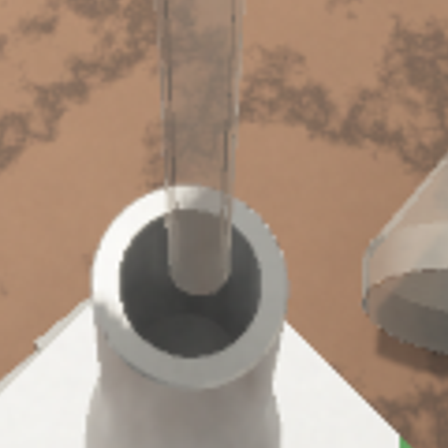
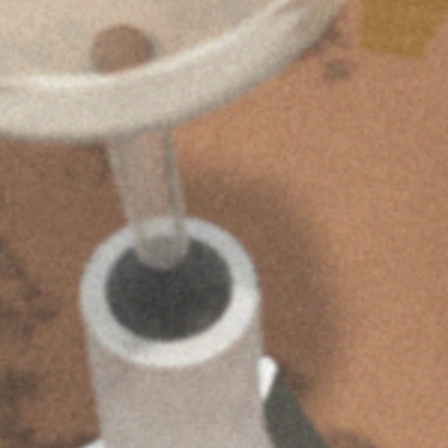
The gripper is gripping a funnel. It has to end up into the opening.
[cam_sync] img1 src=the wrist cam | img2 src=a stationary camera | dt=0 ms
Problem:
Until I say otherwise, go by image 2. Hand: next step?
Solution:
Swing the funnel's upper end 3° to the right and 10° away from the viewer, pivoting on its bottom. Then push it straight in.
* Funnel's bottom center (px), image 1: (199, 266)
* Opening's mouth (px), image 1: (189, 280)
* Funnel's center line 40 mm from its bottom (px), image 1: (199, 15)
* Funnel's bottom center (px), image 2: (162, 244)
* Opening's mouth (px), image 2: (169, 287)
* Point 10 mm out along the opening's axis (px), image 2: (165, 242)
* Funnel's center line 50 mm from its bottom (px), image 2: (119, 44)
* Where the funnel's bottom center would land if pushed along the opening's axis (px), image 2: (165, 277)
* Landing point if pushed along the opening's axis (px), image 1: (197, 292)
